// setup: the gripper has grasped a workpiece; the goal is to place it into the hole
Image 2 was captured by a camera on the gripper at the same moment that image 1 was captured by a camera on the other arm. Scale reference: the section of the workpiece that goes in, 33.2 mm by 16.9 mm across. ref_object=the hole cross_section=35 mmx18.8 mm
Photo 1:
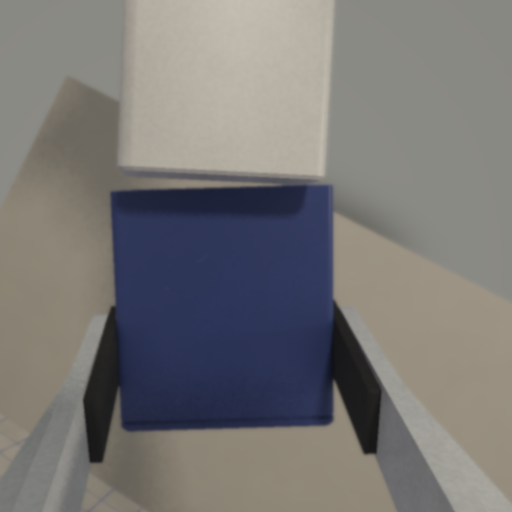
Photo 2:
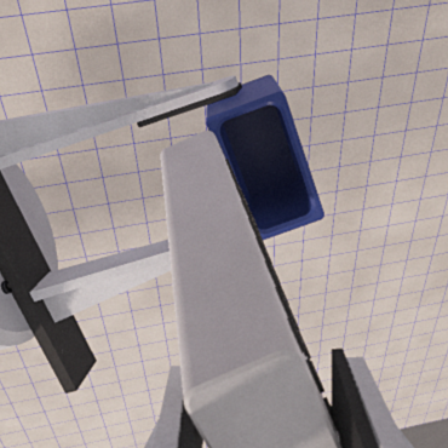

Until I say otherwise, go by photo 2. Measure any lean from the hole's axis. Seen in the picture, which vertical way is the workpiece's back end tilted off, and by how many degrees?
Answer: Down, 3°

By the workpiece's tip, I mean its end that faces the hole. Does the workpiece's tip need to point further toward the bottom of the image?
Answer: Yes

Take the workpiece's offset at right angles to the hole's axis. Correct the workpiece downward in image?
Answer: No

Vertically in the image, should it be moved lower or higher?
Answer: Higher

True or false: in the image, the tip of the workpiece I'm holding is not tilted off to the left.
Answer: False

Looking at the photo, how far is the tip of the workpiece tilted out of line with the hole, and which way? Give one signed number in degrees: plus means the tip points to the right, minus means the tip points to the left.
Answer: -5°

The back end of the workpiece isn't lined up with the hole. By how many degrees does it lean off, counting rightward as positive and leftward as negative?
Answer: +5°

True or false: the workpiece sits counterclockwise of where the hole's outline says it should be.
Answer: True.

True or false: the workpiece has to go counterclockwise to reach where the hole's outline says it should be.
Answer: False.

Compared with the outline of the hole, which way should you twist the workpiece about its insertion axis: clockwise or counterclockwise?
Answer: Twist it clockwise.

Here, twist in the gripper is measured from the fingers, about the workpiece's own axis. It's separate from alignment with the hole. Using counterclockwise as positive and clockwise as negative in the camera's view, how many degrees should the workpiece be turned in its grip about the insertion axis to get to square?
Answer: -21°

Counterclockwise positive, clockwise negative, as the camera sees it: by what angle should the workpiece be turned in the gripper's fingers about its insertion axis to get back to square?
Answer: -21°

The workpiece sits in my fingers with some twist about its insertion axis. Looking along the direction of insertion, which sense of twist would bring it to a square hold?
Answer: Clockwise

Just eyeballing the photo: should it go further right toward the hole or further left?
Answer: It should go further right.
